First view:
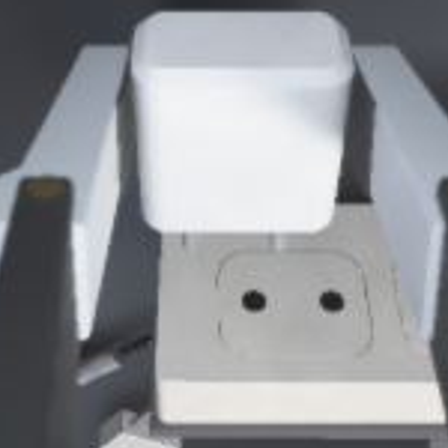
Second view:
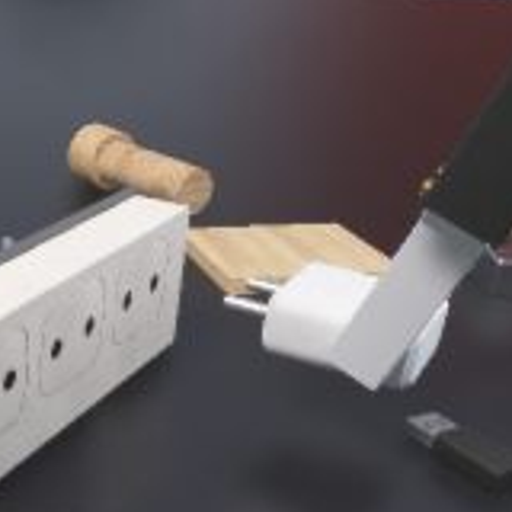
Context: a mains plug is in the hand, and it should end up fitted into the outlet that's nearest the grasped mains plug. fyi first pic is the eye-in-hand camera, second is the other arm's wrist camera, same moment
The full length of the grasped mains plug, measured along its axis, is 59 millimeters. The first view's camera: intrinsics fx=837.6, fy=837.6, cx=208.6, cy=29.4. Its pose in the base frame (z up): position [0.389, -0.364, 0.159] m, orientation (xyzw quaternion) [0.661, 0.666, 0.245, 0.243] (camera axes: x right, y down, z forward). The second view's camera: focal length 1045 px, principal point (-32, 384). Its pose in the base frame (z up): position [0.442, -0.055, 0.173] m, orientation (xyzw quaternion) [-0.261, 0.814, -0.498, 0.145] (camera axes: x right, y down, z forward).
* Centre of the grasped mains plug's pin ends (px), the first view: (235, 244)
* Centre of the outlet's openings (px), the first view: (293, 301)
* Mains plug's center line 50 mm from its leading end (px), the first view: (240, 76)
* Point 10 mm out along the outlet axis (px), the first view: (296, 277)
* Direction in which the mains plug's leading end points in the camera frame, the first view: [0.00, 0.78, 0.63]
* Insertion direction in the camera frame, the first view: [-0.01, 0.76, 0.65]
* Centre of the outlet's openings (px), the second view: (141, 292)
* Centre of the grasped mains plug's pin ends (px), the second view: (237, 291)
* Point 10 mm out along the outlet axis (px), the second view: (169, 299)
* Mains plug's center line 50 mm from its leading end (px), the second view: (398, 334)
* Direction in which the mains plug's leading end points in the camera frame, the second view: [-0.82, -0.30, 0.48]
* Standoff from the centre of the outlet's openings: 26.2 mm
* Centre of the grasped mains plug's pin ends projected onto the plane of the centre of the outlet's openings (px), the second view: (161, 272)
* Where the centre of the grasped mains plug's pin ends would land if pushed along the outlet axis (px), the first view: (232, 308)
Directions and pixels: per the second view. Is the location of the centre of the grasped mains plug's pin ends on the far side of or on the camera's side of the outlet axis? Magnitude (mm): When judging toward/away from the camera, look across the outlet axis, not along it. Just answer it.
Far side, 12.8 mm
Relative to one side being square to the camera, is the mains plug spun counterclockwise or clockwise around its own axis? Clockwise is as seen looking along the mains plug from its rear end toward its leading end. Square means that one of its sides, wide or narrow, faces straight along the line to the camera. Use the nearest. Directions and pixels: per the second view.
Counterclockwise
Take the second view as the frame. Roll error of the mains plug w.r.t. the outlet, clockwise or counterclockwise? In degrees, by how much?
0°
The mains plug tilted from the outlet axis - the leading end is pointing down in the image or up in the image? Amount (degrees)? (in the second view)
Up, 1°
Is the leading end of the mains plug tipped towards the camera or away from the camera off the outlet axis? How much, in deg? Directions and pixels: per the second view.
Towards, 1°
